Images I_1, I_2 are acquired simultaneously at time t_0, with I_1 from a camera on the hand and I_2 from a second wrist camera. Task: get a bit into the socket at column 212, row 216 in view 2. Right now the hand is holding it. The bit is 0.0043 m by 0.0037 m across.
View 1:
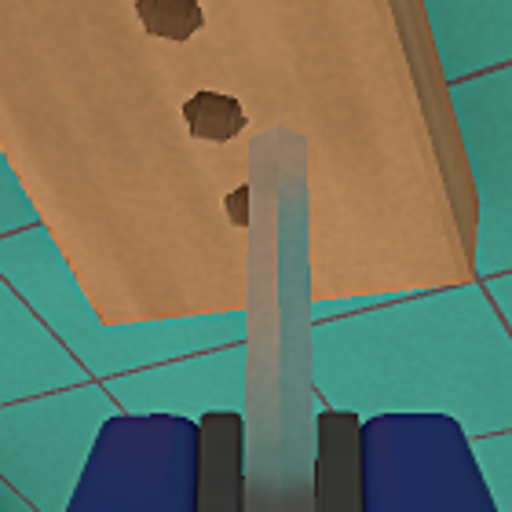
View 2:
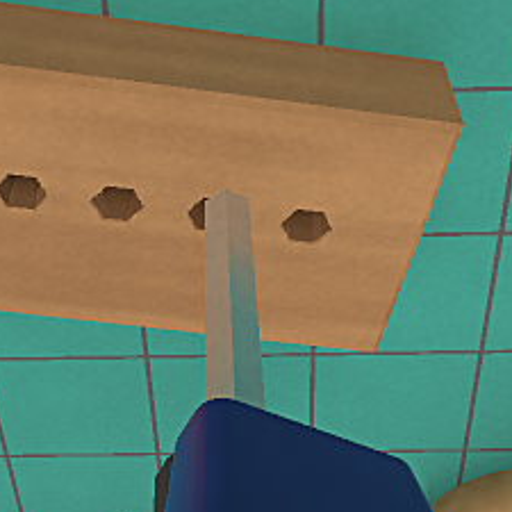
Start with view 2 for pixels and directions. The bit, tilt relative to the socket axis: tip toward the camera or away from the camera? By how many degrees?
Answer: 8° away

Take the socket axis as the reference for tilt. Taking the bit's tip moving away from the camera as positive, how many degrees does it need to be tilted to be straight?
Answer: -8°

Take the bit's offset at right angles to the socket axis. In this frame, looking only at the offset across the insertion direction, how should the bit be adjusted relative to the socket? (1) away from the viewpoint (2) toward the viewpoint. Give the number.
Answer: 1

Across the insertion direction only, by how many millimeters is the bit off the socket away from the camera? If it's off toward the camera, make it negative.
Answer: -4.8 mm

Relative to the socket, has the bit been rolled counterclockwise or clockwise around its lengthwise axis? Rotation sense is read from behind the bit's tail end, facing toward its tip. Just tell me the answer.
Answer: Clockwise

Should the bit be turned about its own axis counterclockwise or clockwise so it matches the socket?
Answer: Counterclockwise

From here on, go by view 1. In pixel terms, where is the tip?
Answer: (278, 148)

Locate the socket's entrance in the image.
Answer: (213, 117)

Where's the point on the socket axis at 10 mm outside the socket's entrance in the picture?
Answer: (187, 221)

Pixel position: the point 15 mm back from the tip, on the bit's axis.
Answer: (278, 313)

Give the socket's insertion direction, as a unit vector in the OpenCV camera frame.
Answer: [0.18, -0.78, 0.60]

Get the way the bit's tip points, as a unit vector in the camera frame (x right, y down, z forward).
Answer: [0.04, -0.76, 0.65]

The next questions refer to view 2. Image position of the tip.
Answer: (227, 208)

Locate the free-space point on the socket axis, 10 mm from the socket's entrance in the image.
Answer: (211, 311)

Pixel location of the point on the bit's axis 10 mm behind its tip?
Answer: (231, 296)

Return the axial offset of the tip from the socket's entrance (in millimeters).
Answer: 3.6

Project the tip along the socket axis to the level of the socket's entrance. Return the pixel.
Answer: (227, 176)

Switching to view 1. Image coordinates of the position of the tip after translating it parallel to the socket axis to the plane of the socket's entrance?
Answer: (285, 111)
